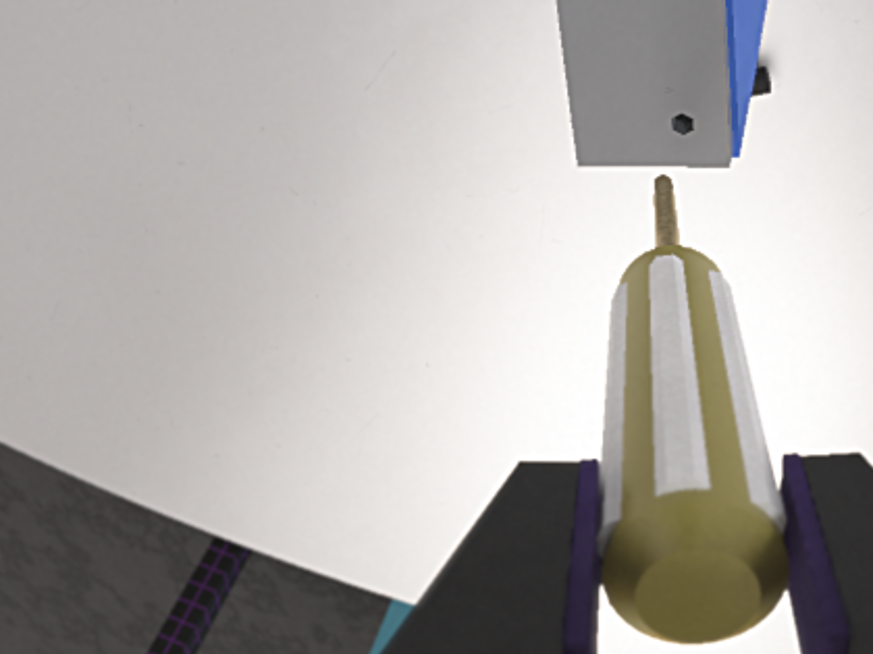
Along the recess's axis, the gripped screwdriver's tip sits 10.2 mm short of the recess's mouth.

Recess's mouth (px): (682, 124)
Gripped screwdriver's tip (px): (662, 183)
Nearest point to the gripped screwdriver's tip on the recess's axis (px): (675, 146)
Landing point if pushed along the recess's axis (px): (670, 160)
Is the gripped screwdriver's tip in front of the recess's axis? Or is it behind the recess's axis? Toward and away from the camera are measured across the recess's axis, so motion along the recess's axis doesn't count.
Behind
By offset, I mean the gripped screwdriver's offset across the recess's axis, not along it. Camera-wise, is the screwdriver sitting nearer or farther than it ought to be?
farther
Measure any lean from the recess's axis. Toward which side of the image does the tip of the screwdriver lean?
Left
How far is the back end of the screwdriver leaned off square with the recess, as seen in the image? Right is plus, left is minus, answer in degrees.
6°
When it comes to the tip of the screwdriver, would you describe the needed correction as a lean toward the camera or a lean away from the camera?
Toward
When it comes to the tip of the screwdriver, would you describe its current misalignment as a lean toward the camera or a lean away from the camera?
Away
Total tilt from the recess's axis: 18°
